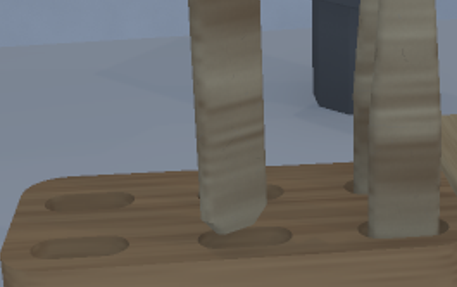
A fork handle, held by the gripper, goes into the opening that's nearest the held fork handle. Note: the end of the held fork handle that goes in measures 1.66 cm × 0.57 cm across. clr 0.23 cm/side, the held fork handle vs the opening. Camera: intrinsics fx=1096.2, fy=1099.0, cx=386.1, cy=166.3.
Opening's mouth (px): [245, 237]
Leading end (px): [235, 226]
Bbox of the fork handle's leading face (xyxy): [215, 219, 254, 234]
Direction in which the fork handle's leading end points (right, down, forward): [-0.01, 0.93, 0.37]
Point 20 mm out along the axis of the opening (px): [241, 154]
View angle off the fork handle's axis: 65°
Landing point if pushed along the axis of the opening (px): [235, 237]
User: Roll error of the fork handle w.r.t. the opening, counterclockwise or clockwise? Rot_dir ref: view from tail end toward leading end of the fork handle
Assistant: Counterclockwise
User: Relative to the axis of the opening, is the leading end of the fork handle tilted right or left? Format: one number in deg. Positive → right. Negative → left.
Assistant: 0
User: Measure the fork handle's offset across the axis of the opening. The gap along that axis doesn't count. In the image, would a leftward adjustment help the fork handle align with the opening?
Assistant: No
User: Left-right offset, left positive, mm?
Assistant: 2.2 mm
